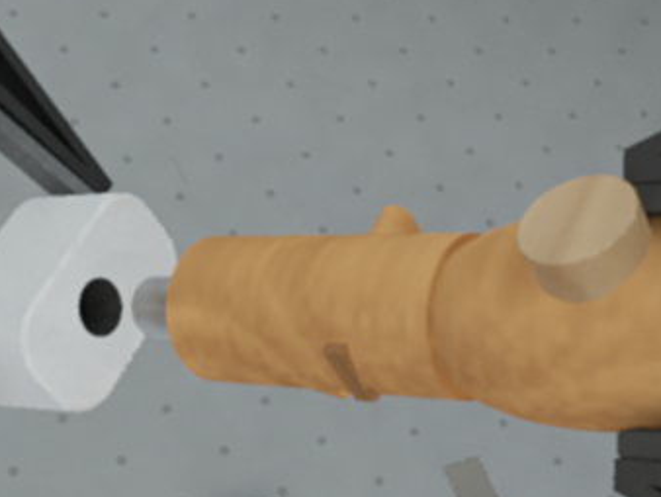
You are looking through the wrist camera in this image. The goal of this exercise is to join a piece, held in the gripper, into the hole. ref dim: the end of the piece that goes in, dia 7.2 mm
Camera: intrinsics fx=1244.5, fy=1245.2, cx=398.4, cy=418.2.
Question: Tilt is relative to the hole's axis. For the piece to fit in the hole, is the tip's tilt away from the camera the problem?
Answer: Yes
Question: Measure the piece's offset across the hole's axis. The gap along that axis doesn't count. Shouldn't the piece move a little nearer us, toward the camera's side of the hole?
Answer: No
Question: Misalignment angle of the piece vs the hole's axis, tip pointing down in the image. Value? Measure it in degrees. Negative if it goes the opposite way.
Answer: -1
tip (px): (153, 307)
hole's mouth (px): (100, 307)
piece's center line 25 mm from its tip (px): (319, 312)
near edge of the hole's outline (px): (77, 307)
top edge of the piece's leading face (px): (153, 276)
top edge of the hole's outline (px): (100, 277)
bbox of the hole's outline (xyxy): [77, 277, 122, 337]
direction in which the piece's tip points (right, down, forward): [-0.81, -0.08, 0.58]
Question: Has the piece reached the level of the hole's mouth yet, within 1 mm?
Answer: no
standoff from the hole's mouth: 12.5 mm
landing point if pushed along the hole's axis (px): (78, 306)
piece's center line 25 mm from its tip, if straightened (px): (325, 309)
